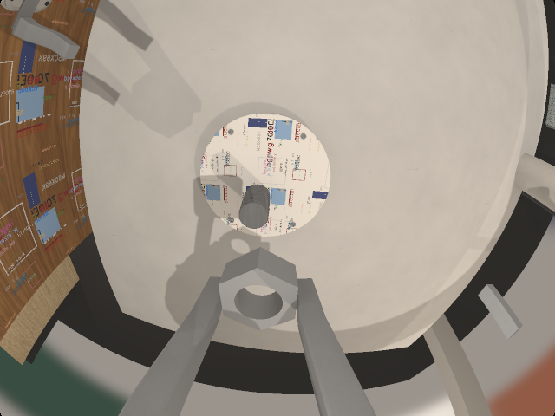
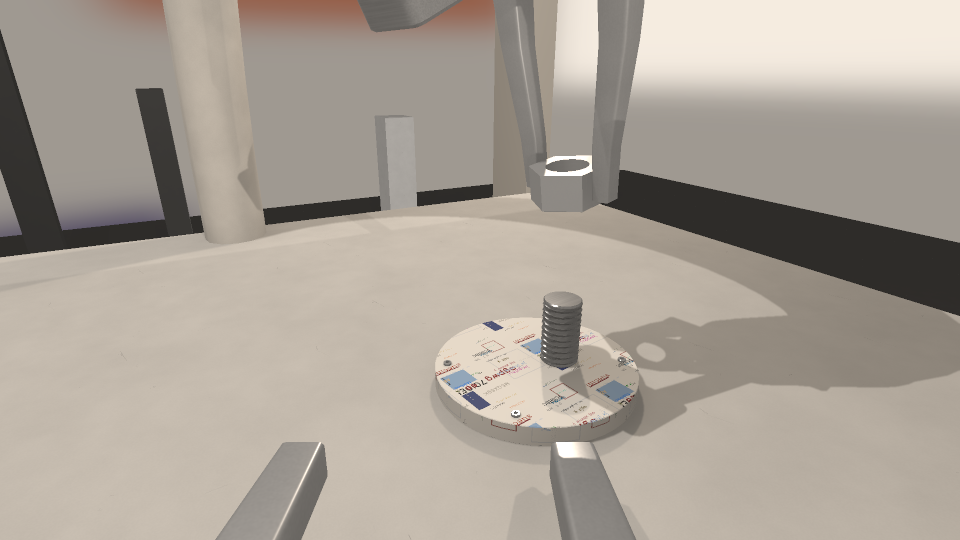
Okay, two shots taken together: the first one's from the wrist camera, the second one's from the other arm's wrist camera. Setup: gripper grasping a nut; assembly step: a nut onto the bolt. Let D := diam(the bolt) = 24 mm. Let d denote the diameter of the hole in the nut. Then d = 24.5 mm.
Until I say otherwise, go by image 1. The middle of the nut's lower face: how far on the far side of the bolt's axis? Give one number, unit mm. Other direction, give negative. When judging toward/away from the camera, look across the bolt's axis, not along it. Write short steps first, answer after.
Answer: Image 1: leading end at (260, 279), bolt at (253, 216)
Image 2: leading end at (568, 199), bolt at (563, 298)
Let g be the gap along the axis, d the offset away from image 1's camera, and s the offset to the right in image 1
s ≈ 10.8 mm
In image 1 it looks 35.2 mm out along the axis: 0.5 g + 0.86 d - 0.06 s = 35.2
In image 2 it looks 57.1 mm out along the axis: 0.91 g + 0.28 d + 0.3 s = 57.1
Solving: g = 56.5 mm, d = 8.9 mm
So: 8.9

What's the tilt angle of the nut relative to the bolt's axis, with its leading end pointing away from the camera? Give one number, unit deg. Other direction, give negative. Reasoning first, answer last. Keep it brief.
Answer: If it were straight, the nut would be seen about 46° from end-on
It's seen about 37° from end-on
Its rear end leans 46 - 37 = 9° closer to the camera, so its leading end points farther from the camera
So: 9

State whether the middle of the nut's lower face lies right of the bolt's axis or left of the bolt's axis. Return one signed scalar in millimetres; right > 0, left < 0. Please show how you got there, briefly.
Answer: Leading end at (260, 279), bolt at (253, 216)
Gap along the axis ≈ 56.3 mm
Pushed straight on, it lands at (265, 228)
Its miss has a component of 13.8 px right
Scale that way ≈ 1.28 px/mm
Offset = 13.8 / 1.28 = 10.8 mm
So: 10.8

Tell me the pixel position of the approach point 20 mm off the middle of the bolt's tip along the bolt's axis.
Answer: (250, 230)

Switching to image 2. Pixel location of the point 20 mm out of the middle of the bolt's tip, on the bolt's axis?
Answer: (565, 267)

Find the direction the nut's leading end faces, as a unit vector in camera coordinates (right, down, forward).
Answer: [0.11, 0.88, 0.45]

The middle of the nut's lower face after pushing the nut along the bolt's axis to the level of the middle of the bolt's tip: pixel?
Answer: (562, 289)

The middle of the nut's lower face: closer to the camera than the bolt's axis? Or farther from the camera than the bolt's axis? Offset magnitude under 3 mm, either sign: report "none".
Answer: farther
